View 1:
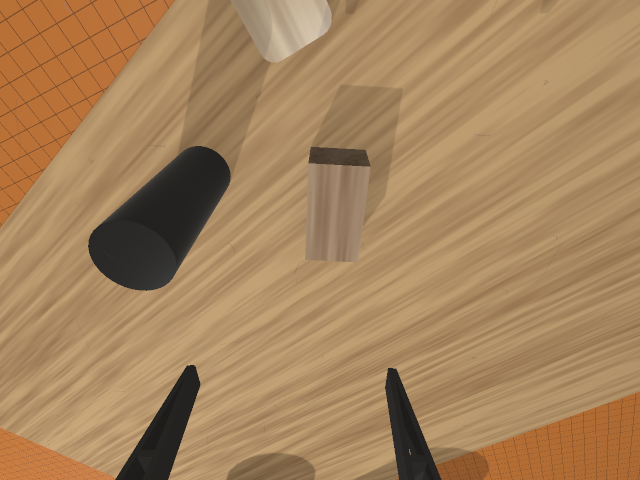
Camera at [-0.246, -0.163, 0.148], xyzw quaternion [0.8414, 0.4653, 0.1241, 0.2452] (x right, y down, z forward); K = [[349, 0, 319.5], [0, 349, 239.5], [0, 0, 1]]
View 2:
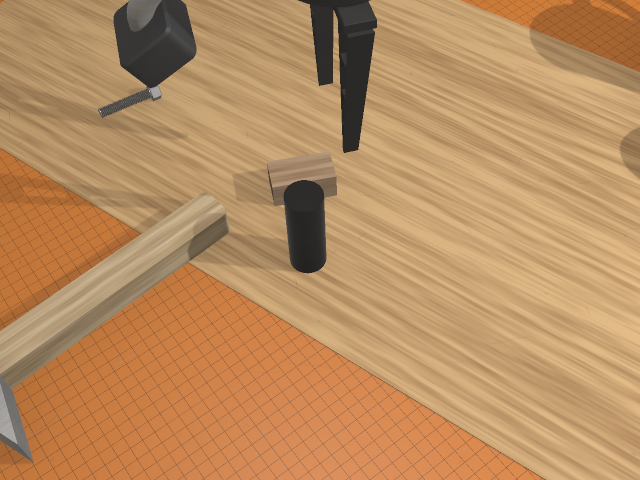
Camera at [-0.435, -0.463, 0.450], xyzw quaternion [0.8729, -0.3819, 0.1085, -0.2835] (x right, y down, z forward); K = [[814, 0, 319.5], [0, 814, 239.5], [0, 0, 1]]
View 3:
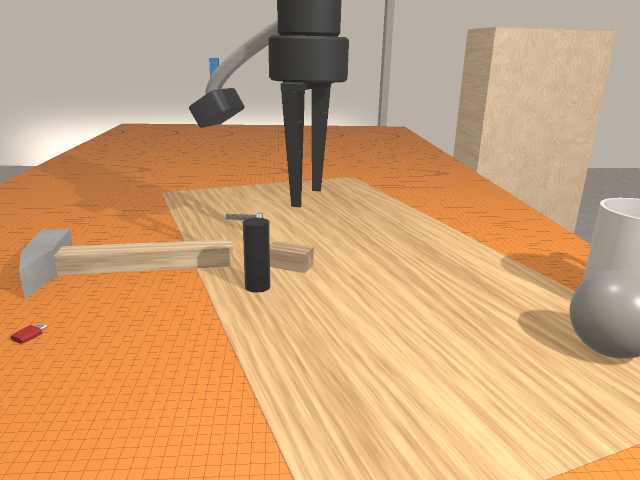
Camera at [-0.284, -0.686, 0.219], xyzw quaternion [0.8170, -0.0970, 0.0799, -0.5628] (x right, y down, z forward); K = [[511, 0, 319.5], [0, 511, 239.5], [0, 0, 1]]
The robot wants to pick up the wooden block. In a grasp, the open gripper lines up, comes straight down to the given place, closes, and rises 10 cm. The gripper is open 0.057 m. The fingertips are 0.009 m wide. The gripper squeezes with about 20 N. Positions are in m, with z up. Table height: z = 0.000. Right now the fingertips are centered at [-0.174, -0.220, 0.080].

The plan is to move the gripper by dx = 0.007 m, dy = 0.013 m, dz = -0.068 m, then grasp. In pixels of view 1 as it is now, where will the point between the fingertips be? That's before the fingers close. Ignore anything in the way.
[335, 249]

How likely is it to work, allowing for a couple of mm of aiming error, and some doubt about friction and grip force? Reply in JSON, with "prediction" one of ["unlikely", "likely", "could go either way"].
{"prediction": "likely"}

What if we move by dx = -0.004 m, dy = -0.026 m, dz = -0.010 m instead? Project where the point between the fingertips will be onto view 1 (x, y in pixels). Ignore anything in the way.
[227, 370]

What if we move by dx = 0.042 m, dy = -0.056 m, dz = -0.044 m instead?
[255, 383]
